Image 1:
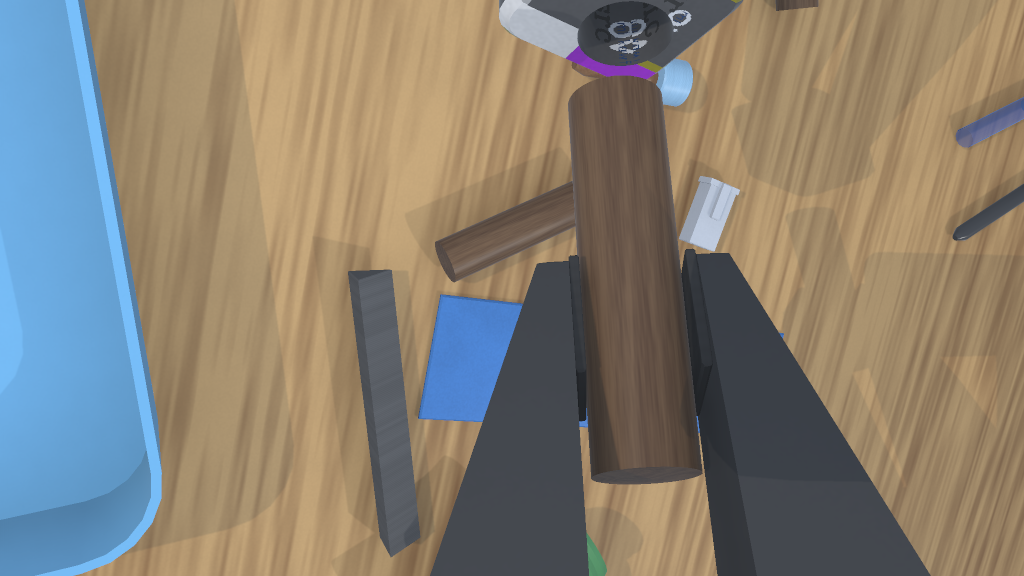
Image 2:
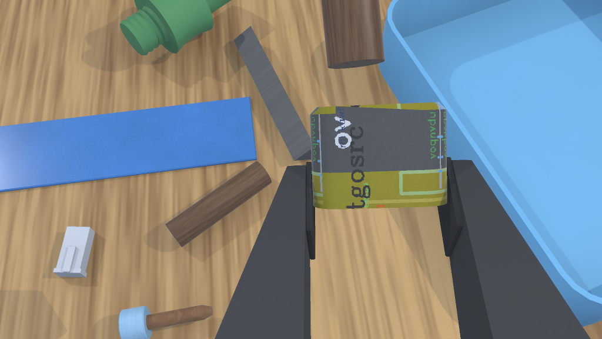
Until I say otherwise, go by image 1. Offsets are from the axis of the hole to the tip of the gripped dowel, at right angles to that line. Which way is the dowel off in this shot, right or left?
It's off to the left.
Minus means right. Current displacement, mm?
2 mm
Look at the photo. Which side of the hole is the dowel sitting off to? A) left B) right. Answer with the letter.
A
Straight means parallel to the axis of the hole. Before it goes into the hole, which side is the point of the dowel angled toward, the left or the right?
It's angled toward the left.
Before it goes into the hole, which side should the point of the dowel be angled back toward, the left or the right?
It should be angled back toward the right.
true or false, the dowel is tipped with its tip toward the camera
true
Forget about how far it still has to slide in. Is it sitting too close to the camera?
No
